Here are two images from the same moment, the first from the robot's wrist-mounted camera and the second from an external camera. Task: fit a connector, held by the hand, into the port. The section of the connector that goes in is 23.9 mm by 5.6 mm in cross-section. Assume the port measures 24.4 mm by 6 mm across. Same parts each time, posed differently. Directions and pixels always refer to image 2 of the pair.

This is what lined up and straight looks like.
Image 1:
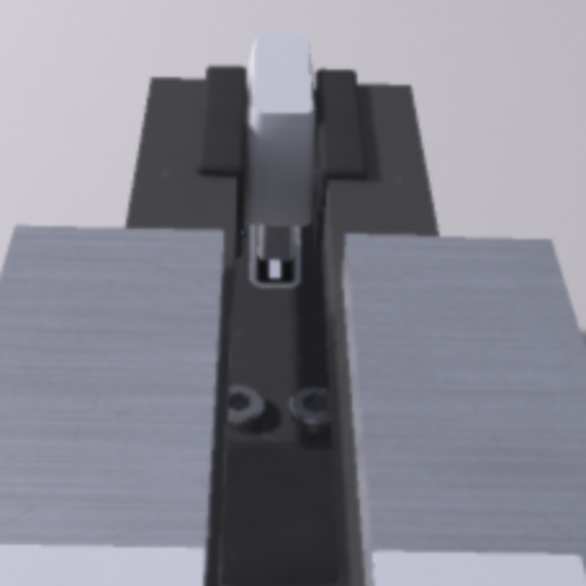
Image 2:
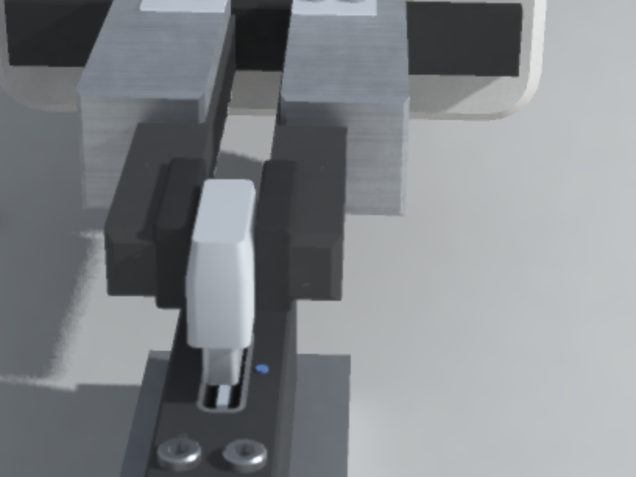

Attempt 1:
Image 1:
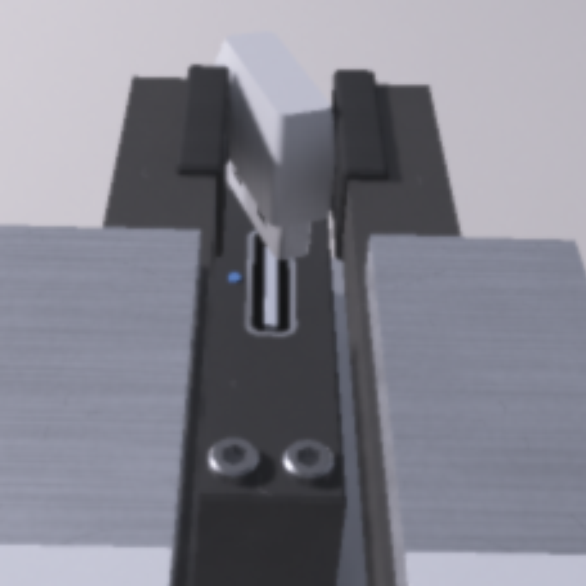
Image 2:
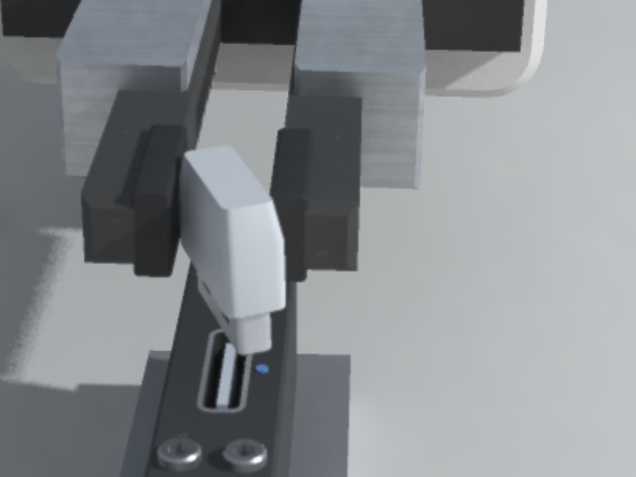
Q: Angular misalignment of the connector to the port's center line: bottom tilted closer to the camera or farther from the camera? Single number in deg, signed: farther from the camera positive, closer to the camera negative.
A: 0
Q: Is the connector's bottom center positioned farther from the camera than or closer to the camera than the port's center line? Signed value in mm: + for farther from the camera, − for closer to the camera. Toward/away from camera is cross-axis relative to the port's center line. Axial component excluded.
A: -3
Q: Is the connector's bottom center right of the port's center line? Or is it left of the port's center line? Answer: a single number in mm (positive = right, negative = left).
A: 1
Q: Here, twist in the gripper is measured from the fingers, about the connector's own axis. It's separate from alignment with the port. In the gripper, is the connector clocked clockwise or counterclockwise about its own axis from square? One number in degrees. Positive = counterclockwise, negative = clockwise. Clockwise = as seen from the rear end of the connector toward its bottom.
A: 21
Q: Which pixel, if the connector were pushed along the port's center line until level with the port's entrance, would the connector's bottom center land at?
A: (234, 378)
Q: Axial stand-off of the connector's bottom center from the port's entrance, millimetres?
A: 11 mm
